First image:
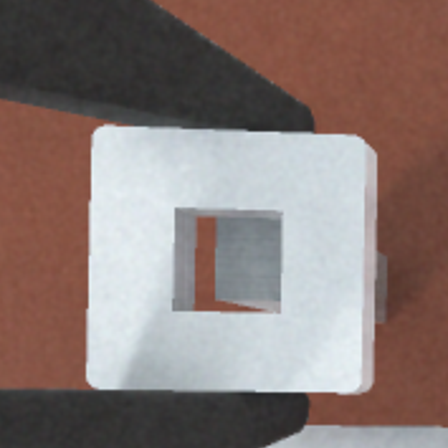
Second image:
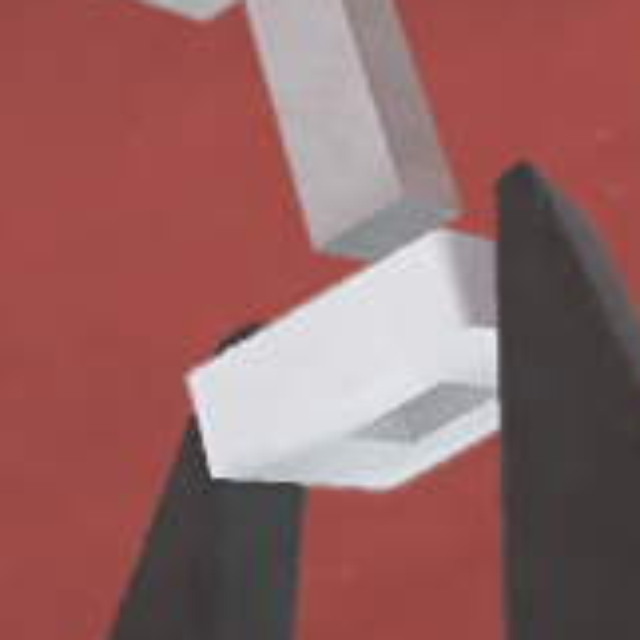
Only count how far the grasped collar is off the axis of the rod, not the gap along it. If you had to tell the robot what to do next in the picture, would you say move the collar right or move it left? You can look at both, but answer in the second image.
I'd say move it right.
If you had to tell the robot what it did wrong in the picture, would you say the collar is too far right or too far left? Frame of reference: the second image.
I'd say it's too far left.
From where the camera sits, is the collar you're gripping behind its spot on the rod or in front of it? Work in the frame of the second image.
Behind
